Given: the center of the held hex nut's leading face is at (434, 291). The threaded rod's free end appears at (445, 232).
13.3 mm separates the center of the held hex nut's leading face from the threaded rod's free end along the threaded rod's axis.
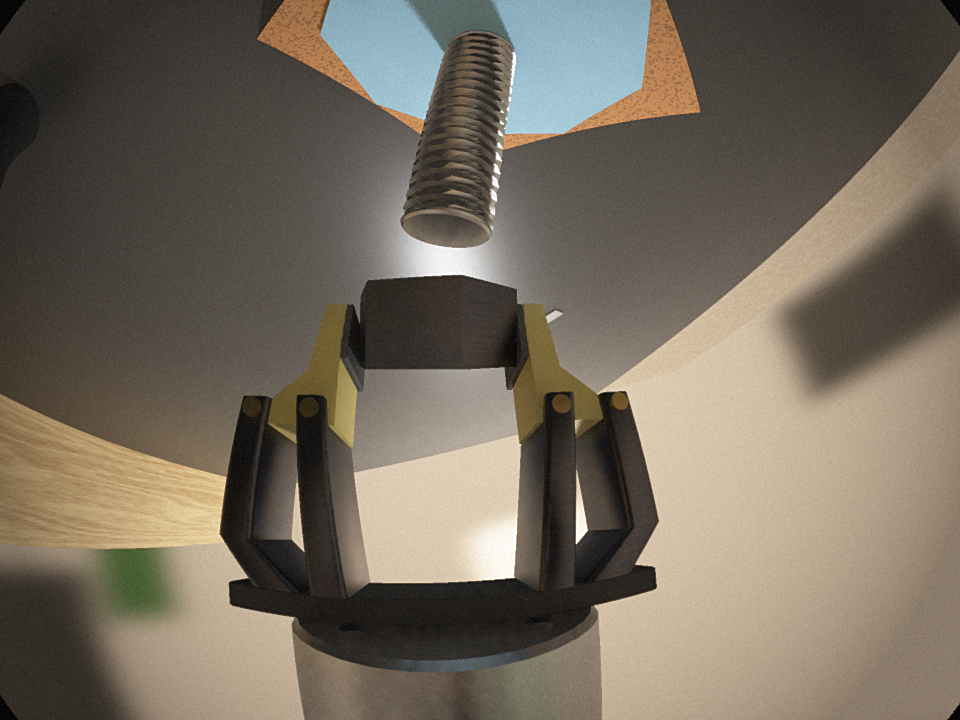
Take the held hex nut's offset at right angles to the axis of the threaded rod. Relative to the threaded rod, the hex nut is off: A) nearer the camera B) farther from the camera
B

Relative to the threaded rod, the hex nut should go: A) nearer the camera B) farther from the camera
A

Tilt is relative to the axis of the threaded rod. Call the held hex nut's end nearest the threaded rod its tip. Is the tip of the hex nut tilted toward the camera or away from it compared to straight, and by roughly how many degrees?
Toward the camera, 2.9°

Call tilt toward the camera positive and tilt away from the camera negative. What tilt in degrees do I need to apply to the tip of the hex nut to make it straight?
-2.9°

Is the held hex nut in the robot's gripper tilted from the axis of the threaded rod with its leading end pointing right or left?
left

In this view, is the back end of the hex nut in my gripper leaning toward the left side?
No

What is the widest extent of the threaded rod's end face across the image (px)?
86 px

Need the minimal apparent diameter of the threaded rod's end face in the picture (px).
33 px

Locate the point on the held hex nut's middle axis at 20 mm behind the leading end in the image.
(434, 365)

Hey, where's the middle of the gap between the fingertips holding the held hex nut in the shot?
(434, 325)

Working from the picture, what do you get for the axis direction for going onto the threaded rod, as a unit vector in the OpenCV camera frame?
[0.12, -0.99, 0.05]

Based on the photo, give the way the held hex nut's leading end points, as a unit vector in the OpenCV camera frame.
[0.00, -1.00, -0.03]

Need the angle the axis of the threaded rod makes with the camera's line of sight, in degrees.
67.5°

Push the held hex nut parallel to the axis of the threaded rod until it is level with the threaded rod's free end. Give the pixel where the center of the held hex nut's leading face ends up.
(441, 245)

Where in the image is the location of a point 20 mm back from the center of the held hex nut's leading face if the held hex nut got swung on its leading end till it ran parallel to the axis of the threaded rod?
(424, 364)
